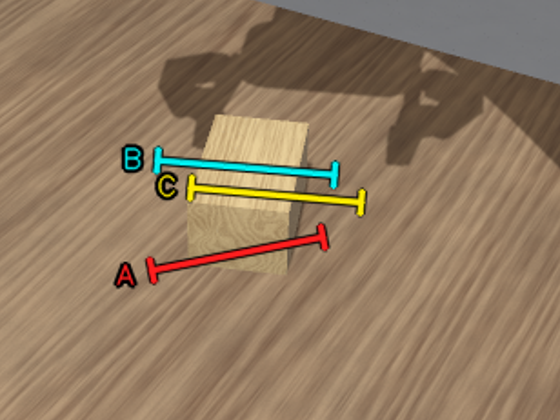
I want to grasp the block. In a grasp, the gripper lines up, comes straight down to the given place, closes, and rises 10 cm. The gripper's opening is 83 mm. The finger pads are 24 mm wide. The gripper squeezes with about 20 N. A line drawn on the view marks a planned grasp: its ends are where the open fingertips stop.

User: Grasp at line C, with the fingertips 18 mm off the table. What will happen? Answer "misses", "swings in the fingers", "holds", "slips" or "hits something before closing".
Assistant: holds
